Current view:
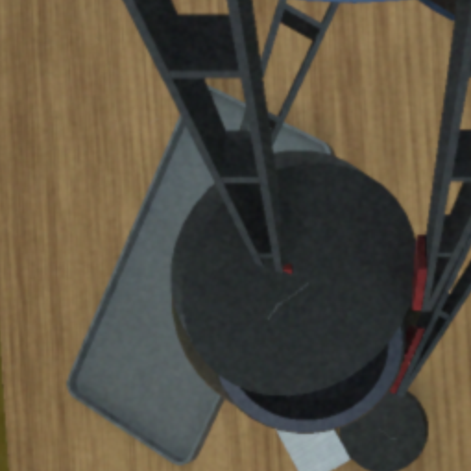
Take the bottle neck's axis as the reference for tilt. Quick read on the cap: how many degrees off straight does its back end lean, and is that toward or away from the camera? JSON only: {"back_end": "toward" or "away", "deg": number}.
{"back_end": "away", "deg": 8}

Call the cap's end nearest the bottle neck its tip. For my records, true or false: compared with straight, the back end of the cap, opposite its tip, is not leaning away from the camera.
False

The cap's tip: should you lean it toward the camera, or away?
away

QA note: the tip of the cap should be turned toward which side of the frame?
Right

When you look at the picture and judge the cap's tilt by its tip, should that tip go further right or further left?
The tip should go further right.

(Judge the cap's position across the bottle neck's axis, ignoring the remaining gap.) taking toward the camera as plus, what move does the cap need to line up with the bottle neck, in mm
-26.1 mm

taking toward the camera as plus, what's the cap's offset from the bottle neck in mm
+26.1 mm

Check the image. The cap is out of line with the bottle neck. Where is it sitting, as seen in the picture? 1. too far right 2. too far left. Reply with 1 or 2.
2
